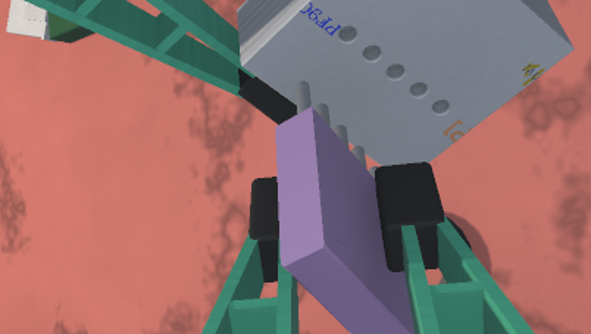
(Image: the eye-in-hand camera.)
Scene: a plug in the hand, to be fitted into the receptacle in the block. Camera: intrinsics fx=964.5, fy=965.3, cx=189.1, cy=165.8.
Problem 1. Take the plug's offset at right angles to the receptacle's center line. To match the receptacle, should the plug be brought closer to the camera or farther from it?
Closer
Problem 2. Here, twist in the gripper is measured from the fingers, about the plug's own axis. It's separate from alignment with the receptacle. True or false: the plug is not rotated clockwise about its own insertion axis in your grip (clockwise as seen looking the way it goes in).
True
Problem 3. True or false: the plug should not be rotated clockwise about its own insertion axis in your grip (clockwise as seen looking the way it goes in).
False
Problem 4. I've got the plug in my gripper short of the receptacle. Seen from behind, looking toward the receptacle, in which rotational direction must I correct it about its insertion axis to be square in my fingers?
Clockwise
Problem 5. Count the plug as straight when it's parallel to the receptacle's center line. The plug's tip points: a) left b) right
b
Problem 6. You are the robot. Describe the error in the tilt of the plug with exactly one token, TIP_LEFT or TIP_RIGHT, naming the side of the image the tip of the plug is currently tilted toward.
TIP_RIGHT
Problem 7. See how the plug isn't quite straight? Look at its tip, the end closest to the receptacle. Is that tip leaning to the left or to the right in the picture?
Right
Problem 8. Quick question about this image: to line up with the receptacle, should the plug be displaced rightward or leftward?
It should be displaced rightward.
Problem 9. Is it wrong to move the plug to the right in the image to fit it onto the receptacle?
No
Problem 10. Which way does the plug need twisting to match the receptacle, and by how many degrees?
Counterclockwise, 11.9°
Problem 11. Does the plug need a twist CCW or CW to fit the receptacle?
It needs an 11.9° twist CCW.
